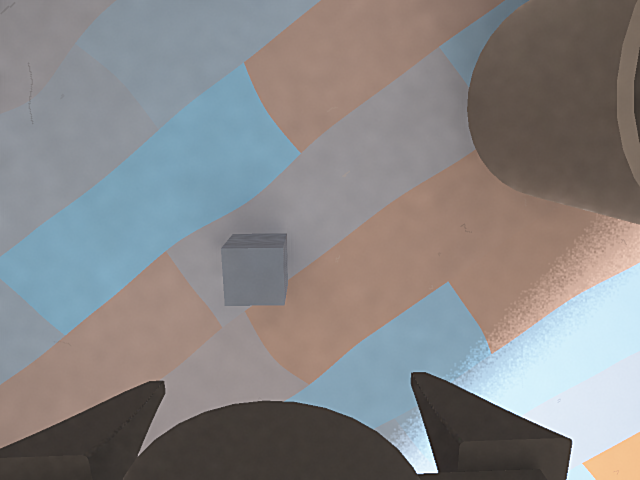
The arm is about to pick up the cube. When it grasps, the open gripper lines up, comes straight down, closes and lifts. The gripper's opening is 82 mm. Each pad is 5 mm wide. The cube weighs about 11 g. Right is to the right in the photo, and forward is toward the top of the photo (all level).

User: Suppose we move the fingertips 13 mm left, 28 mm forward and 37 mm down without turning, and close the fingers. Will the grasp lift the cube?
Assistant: Yes

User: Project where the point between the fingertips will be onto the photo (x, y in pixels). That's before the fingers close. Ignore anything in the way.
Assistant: (260, 266)

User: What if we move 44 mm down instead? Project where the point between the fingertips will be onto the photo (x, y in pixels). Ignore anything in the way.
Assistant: (294, 322)

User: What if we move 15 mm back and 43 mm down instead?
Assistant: (294, 355)

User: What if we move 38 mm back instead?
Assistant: (290, 476)

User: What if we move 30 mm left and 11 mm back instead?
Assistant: (200, 412)

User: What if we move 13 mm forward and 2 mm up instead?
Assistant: (287, 349)
